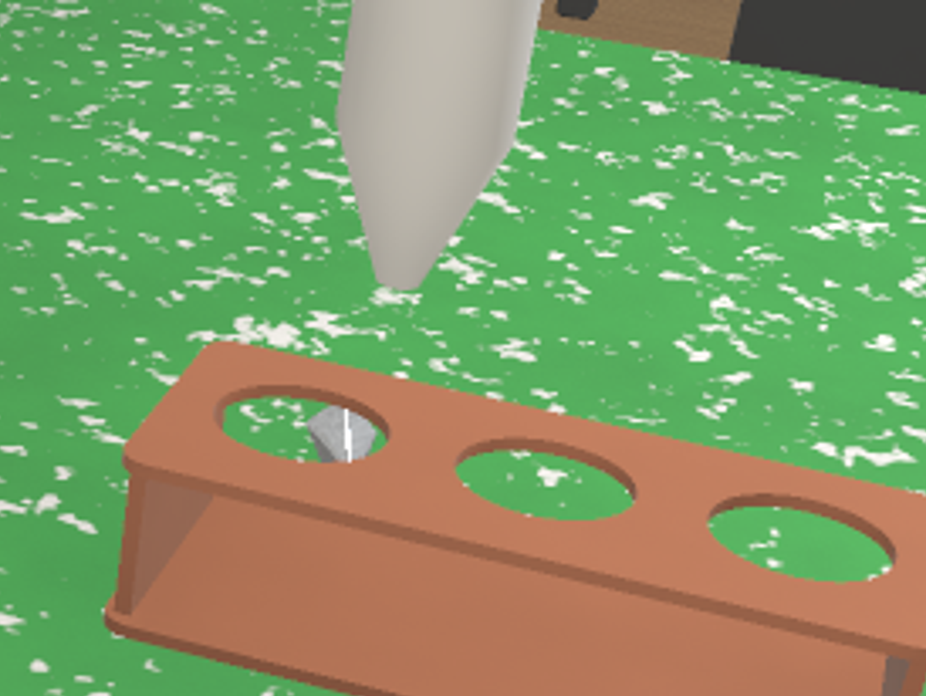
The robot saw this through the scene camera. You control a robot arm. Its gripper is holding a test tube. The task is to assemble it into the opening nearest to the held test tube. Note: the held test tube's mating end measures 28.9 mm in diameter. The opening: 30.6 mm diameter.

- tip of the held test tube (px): [397, 281]
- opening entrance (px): [301, 422]
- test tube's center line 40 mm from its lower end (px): [439, 41]
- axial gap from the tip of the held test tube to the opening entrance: 25.4 mm
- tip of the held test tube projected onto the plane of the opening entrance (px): [373, 420]
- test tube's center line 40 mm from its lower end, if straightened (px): [439, 41]
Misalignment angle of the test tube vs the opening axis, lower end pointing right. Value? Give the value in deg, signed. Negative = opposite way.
0.0
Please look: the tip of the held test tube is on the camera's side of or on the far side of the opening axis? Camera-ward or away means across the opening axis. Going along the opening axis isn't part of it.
far side
